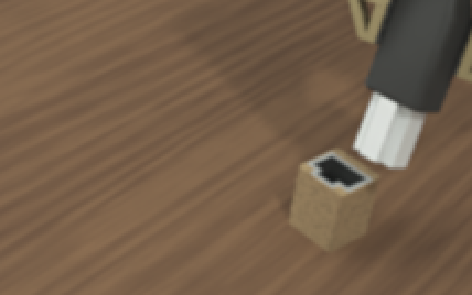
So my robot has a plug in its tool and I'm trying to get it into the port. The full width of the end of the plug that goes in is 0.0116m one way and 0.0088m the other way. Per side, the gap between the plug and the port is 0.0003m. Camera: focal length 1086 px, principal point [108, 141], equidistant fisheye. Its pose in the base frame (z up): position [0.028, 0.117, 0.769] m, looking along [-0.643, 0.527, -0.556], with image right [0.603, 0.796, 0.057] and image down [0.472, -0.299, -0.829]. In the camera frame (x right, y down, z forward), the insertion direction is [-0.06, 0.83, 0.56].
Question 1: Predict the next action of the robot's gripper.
Swing the plug's upper end 8° to the left and 19° nearer to the camera, pivoting on its leading end. Shift the plug 8.7 mm to the left and 5.9 mm further from the camera. Then slide it straight in.

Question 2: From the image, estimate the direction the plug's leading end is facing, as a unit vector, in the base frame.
[0.07, -0.35, -0.94]

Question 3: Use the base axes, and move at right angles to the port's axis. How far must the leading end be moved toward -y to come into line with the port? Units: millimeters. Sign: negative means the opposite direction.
0.1

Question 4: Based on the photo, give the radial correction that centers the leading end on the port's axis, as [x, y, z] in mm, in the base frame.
[-10.5, -0.1, 0.0]

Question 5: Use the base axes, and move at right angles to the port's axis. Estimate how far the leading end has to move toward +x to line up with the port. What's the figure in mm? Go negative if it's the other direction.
-10.5

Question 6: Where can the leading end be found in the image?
[379, 158]

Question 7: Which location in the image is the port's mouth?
[339, 171]

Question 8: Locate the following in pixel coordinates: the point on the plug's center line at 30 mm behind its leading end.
[423, 40]

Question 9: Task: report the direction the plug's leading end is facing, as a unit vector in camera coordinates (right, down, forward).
[-0.29, 0.91, 0.29]

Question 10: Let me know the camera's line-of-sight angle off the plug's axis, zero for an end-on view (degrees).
77°

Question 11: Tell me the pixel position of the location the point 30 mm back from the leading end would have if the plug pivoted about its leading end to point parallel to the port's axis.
[404, 47]

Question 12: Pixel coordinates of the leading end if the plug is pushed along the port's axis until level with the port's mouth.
[371, 192]
